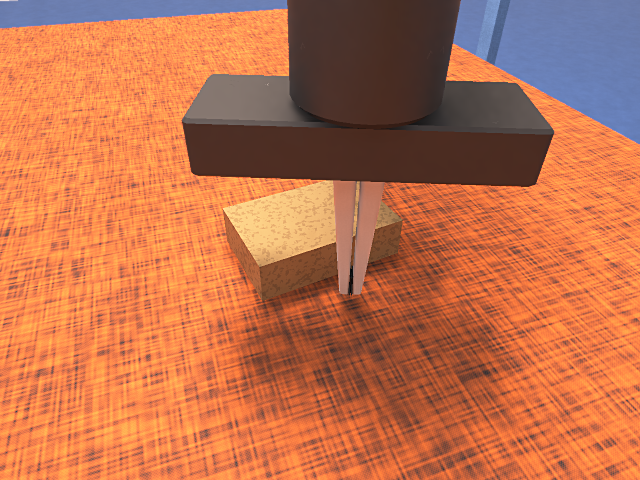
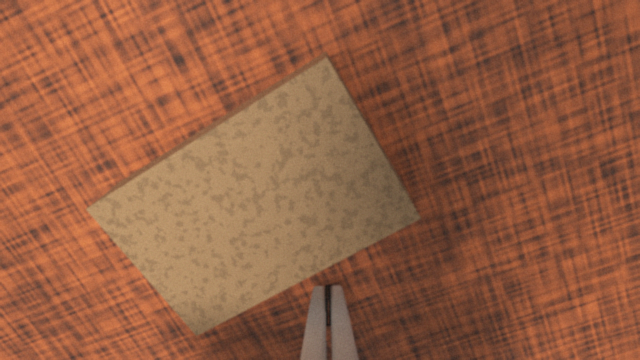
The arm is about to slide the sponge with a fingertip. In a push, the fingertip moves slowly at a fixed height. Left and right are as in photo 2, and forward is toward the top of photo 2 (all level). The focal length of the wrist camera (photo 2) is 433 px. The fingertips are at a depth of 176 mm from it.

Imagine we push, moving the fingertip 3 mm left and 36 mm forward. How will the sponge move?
It slides, and turns counterclockwise by about 15° (seen from above).
